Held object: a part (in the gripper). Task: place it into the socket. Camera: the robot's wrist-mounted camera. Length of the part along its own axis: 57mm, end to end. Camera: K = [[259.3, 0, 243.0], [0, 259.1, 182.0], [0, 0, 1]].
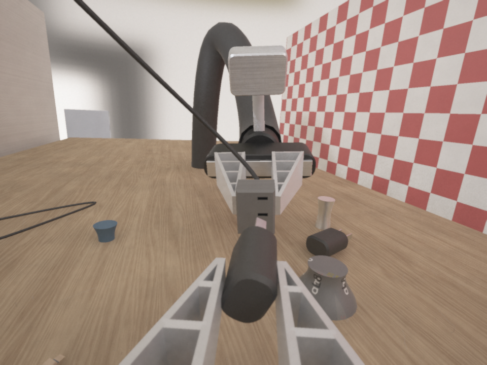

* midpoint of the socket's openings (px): (262, 206)
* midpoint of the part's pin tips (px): (256, 228)
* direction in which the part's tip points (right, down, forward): [0.11, -0.37, 0.92]
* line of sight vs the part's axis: 32°
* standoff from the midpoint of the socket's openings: 2.41 cm
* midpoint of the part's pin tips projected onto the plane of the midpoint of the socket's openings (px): (257, 209)
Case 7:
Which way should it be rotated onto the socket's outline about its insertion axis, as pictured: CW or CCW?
CCW
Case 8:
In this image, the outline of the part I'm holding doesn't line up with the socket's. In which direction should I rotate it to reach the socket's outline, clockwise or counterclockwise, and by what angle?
Counterclockwise, 26°.
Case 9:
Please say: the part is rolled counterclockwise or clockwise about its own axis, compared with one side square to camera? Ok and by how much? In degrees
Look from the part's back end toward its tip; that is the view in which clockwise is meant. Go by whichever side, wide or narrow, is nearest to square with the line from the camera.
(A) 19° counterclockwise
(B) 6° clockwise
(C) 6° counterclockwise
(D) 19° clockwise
D
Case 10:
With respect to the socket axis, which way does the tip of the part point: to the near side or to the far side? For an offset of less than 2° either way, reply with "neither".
neither
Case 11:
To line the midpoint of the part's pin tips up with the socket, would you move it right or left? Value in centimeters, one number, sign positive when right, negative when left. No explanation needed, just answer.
0.35
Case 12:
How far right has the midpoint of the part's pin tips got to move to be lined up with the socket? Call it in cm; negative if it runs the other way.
0.35
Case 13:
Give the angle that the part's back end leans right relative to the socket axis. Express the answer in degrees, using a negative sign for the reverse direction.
-2
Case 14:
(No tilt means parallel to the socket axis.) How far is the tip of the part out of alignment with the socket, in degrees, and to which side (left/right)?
2 degrees, right
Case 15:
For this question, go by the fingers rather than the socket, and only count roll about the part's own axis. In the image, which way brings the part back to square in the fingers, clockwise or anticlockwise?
anticlockwise
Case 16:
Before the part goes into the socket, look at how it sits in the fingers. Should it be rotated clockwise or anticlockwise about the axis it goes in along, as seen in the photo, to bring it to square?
It should be rotated anticlockwise.
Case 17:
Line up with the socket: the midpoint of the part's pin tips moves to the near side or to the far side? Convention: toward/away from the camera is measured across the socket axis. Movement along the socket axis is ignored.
near side
